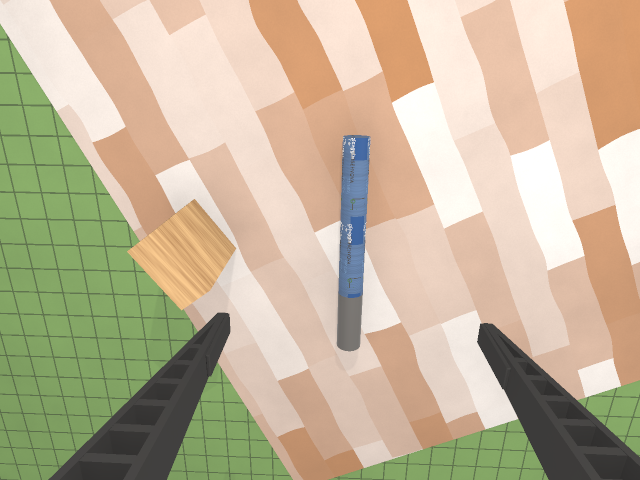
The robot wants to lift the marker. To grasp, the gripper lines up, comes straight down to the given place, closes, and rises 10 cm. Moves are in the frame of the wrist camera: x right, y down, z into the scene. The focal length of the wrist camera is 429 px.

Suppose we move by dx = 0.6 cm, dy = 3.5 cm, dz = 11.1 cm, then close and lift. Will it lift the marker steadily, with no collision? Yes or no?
Yes

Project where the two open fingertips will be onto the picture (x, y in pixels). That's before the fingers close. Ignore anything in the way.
[273, 341] and [427, 347]

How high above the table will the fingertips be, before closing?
0.8 cm

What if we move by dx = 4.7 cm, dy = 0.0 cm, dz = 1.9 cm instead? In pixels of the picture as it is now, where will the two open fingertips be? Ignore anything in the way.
[337, 314] and [564, 323]

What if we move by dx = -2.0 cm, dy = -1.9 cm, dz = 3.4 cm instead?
[205, 272] and [414, 280]

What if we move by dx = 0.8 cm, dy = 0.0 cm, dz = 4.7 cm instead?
[263, 305] and [461, 313]

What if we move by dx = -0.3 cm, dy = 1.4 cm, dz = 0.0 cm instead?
[222, 353] and [470, 364]
